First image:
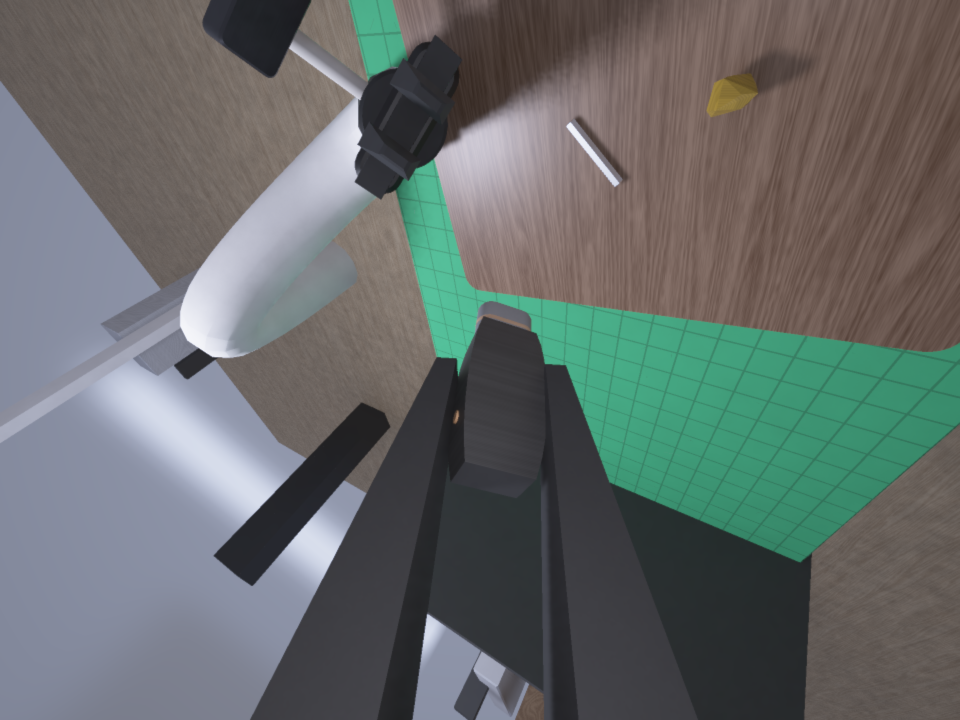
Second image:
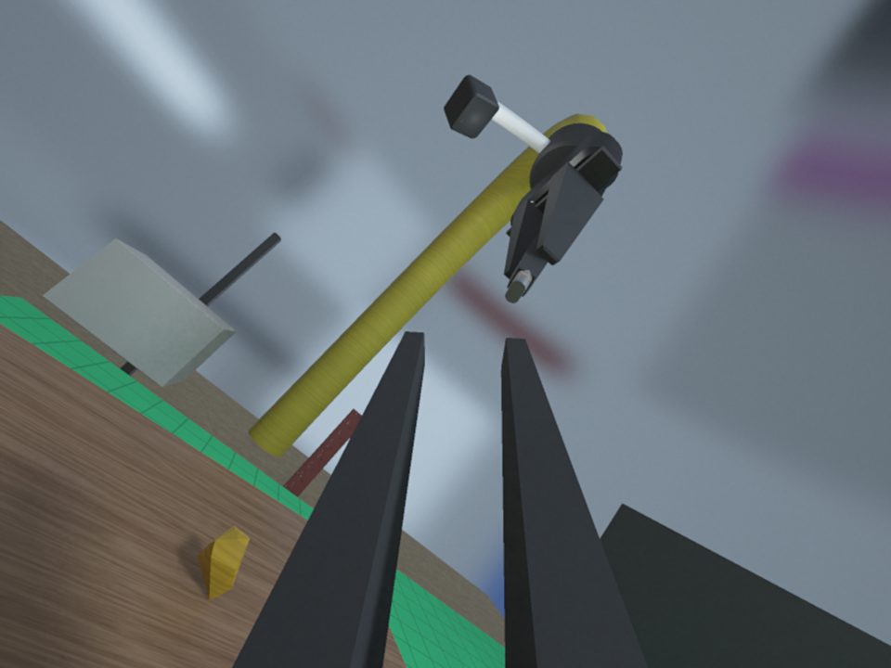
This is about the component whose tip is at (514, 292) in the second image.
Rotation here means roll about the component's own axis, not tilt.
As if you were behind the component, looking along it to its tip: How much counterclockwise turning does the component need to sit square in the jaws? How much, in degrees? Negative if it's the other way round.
+18.9

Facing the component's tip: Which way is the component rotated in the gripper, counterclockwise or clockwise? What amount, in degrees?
counterclockwise, 18.9 degrees

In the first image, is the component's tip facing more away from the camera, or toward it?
away
